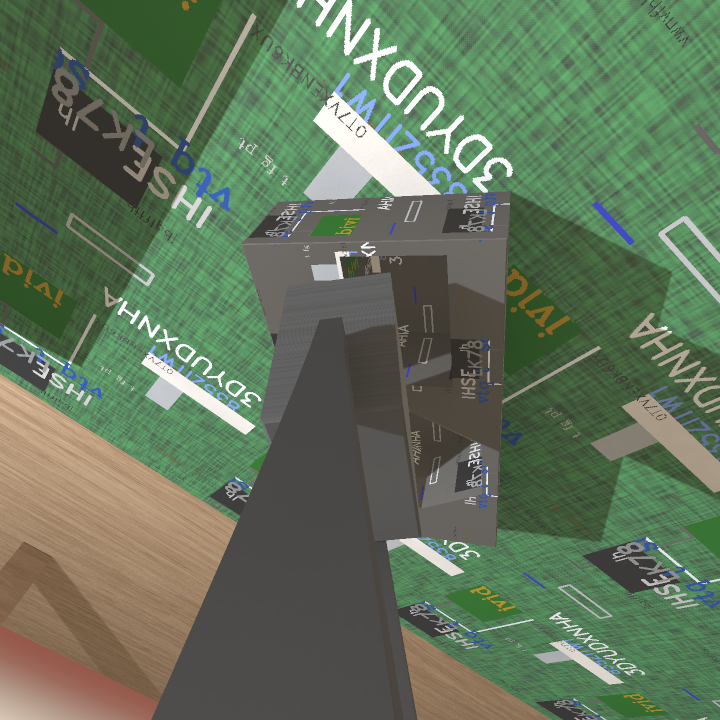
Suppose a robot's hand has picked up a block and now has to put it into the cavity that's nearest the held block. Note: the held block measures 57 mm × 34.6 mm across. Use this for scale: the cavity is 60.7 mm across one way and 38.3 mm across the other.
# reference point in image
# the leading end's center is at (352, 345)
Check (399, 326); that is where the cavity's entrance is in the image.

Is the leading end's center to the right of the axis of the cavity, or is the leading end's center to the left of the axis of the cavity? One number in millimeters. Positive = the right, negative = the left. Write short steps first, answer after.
Leading end at (352, 345), cavity at (399, 326)
Gap along the axis ≈ 15.5 mm
Pushed straight in, it lands at (362, 320)
Its miss has a component of 37.1 px to the left
Scale that way ≈ 2.58 px/mm
Offset = 37.1 / 2.58 = 14.4 mm
Final answer: -14.4
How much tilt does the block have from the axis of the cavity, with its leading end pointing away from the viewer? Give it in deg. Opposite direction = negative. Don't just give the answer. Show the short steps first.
Leading end at (352, 345)
20 mm back along its center line: (352, 381)
If it were straight, that would be at (337, 381)
The difference has a component of 3.5 px toward the viewer
At about 2.08 px/mm, that's 3.5 / 2.08 = 1.7 mm
Its back end leans asin(1.7 / 20) = 5° that way, so its leading end points away from the viewer
Final answer: 5
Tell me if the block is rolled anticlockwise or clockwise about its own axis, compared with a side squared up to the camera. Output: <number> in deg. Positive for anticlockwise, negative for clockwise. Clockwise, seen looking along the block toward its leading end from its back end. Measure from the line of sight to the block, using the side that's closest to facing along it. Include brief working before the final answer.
Across its leading end, its midline runs from (308, 350) to (397, 339)
Square to the camera, that would run from (307, 344) to (397, 345)
So it's rolled about 10° anticlockwise
Final answer: 10
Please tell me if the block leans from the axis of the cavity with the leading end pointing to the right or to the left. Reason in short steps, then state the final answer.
Leading end at (352, 345)
20 mm back along its center line: (352, 381)
If it were straight, that would be at (337, 381)
The difference has a component of 13.4 px to the right
At about 2.96 px/mm, that's 13.4 / 2.96 = 4.5 mm
Its back end leans asin(4.5 / 20) = 13° that way, so its leading end points to the left
Final answer: Left
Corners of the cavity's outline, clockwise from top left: (339, 256), (446, 255), (452, 387), (363, 382)
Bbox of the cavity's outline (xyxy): [339, 255, 452, 387]
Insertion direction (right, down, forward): [0.24, -0.63, 0.74]
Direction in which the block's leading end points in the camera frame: [0.00, -0.63, 0.77]
